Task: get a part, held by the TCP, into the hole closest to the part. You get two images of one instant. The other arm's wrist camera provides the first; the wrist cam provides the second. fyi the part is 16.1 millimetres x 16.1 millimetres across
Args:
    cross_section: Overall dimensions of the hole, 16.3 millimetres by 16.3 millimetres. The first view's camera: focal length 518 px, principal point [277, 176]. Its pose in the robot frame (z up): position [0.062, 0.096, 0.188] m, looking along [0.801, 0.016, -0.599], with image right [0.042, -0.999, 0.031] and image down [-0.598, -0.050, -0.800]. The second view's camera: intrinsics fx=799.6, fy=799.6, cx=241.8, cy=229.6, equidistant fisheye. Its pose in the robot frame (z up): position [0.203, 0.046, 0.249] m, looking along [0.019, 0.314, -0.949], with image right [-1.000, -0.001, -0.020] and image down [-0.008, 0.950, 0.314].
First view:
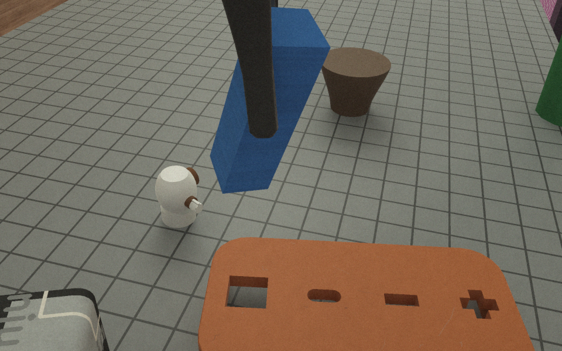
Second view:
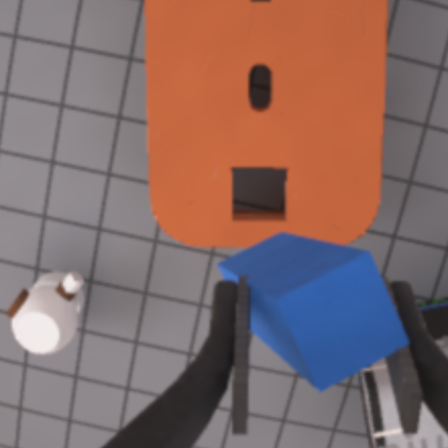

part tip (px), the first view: [238, 172]
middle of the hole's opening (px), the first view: [247, 291]
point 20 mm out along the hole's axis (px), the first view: [247, 257]
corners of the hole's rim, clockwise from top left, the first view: [229, 275], [268, 277], [265, 308], [224, 306]
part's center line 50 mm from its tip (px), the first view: [281, 54]
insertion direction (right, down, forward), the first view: [-0.03, 0.80, 0.60]
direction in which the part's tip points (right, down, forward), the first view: [-0.28, 0.62, 0.73]
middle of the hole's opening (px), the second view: [259, 194]
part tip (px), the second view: [264, 279]
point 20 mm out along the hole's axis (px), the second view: [259, 214]
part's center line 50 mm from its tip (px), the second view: [328, 313]
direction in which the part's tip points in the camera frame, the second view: [-0.18, -0.05, 0.98]
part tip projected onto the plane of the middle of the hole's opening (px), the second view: [263, 202]
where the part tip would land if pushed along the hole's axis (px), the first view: [240, 293]
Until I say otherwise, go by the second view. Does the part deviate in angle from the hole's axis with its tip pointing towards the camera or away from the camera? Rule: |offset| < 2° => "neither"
away
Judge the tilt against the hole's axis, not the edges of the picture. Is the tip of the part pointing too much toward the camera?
No
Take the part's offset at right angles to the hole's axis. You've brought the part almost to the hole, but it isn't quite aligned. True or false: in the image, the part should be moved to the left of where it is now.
True
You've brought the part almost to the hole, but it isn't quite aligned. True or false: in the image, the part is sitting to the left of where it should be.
False
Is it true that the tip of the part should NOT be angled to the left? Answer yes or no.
yes
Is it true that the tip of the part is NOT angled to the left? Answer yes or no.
no
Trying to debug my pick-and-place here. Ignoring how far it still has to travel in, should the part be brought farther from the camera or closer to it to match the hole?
Closer
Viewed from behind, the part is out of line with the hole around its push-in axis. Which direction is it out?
Counterclockwise
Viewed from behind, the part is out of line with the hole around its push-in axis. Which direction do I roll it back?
Clockwise
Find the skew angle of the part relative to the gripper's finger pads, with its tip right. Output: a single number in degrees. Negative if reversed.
-11
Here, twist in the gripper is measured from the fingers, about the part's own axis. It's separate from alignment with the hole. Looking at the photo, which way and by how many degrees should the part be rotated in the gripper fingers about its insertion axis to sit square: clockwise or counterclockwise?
clockwise, 26°
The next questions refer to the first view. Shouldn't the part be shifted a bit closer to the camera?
No
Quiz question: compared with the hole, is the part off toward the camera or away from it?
Toward it
